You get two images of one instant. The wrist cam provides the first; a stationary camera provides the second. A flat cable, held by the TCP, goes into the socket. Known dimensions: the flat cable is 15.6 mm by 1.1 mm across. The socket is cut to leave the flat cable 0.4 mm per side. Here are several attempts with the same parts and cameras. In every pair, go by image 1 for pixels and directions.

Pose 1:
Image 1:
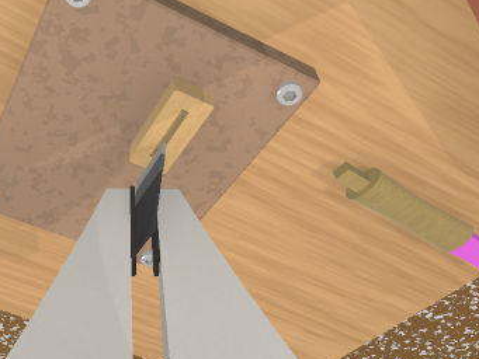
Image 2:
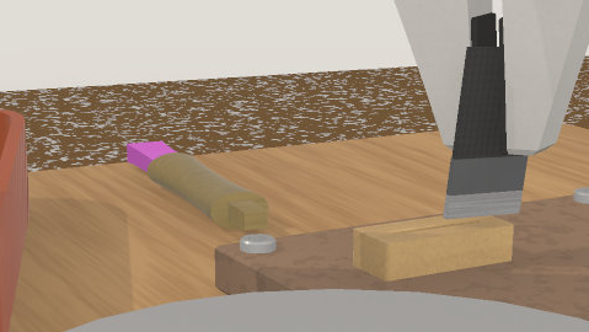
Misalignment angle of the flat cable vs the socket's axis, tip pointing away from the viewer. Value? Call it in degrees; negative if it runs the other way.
-2
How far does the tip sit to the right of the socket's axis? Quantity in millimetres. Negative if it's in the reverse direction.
-4.4
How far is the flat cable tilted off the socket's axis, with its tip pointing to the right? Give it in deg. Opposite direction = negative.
5
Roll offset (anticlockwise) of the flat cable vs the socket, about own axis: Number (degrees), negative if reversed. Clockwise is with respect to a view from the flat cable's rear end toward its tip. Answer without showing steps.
3
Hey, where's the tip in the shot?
(151, 162)
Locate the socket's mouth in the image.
(169, 135)
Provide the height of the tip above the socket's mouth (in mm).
0.7

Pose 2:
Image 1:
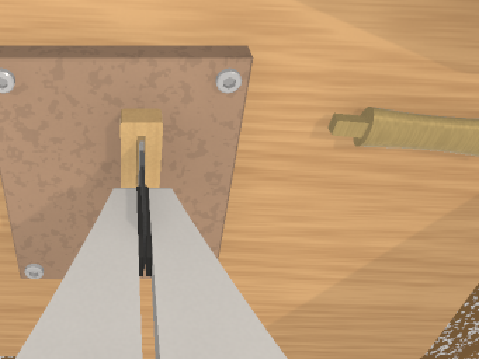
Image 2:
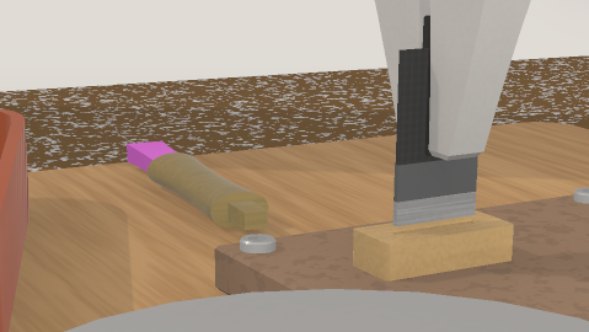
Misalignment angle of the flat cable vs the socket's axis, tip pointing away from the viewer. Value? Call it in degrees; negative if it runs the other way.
0
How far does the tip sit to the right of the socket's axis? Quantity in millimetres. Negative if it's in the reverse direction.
0.0
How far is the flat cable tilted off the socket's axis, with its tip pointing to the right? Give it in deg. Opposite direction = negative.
0
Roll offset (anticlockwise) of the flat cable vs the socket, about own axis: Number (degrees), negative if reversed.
0
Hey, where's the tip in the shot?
(140, 164)
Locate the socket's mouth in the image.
(140, 161)
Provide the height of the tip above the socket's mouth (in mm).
1.1
